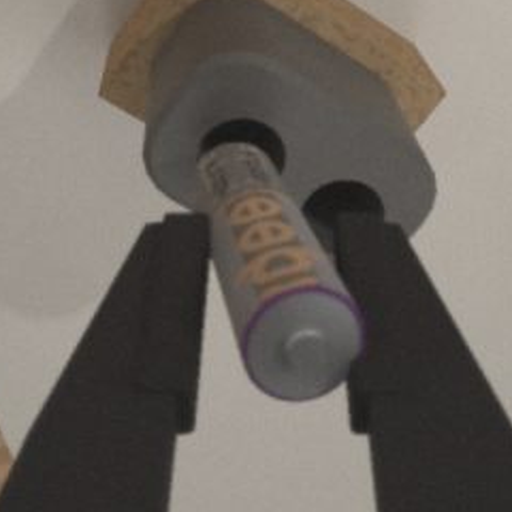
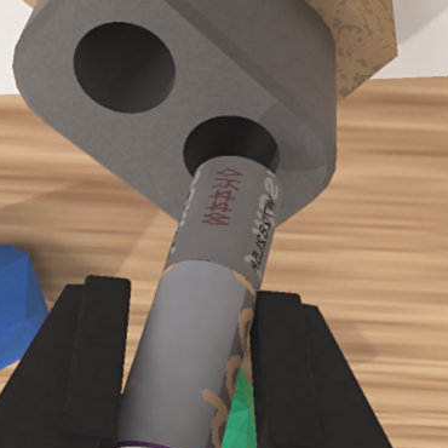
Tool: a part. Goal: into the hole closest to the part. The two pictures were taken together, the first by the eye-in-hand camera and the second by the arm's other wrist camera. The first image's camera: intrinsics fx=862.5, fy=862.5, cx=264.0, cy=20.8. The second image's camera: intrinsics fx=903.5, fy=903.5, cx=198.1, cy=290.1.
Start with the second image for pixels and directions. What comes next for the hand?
Tilt the part's rear end 7 degrees to the right and 9 degrees toward the viewer, pivoting on its leading end. Move the part 1.8 mm to the left. Then push it straight in.
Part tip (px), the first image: (233, 182)
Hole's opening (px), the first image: (241, 158)
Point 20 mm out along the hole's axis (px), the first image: (248, 222)
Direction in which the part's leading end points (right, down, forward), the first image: [-0.19, -0.19, 0.96]
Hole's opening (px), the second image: (231, 156)
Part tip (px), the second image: (238, 187)
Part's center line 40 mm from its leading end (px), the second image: (175, 404)
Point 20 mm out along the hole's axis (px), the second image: (220, 236)
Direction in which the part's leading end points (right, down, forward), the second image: [0.23, -0.78, 0.59]
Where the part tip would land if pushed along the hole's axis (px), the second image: (241, 158)
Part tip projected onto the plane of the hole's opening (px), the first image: (231, 159)

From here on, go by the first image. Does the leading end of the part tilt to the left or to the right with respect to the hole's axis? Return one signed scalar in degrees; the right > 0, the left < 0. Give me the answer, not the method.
-7

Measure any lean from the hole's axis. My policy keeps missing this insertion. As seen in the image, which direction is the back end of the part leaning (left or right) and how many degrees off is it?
Right, 7 degrees
